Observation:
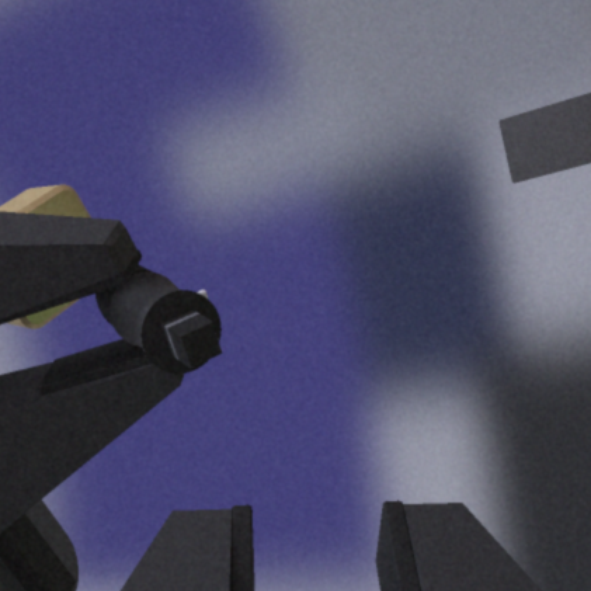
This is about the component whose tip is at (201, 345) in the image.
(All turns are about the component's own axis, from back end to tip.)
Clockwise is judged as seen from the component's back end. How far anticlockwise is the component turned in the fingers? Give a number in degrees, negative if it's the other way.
8
